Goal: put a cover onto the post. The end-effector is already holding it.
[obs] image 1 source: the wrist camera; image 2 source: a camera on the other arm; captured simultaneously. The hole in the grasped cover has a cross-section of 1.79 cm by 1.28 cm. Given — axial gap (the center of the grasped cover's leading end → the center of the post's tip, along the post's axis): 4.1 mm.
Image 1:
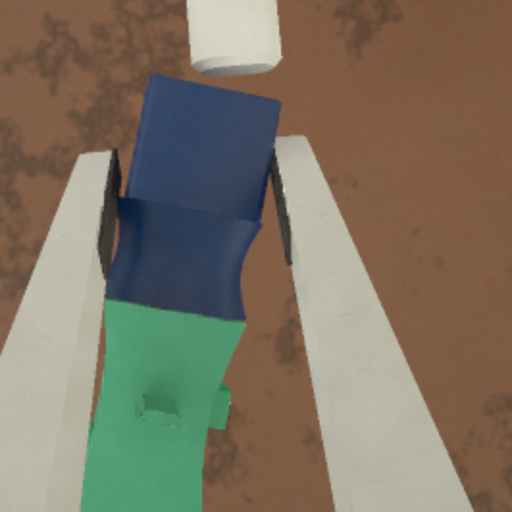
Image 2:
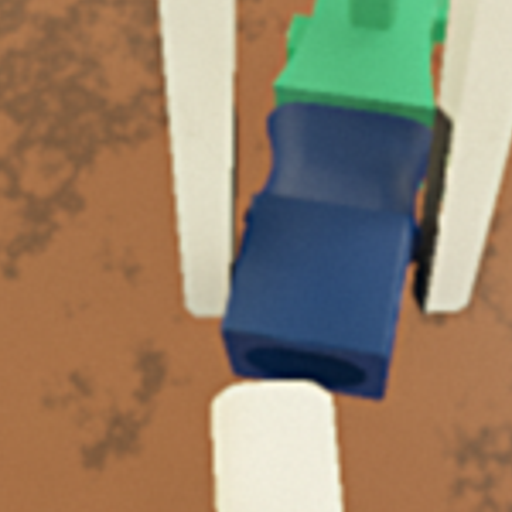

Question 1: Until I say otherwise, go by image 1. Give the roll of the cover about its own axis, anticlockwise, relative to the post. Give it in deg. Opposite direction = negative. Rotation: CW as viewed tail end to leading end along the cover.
-9
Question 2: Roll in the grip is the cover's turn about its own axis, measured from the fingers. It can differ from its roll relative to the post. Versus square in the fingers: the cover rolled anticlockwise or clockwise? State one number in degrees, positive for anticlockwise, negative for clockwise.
-9
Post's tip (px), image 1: (237, 70)
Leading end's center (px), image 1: (210, 95)
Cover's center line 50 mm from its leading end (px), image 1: (158, 369)
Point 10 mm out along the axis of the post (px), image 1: (242, 124)
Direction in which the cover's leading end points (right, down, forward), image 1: [0.19, -0.98, 0.12]
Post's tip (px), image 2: (271, 392)
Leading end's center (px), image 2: (305, 367)
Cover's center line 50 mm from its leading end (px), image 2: (364, 80)
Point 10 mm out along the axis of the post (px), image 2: (267, 326)
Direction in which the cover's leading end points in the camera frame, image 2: [-0.19, 0.93, -0.31]
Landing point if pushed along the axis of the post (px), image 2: (307, 394)
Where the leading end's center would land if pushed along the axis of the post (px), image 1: (208, 74)
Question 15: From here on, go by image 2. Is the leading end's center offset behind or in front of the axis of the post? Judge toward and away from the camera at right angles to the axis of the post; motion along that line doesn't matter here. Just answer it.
Behind
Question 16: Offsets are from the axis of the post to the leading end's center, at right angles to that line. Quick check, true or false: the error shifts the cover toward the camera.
False
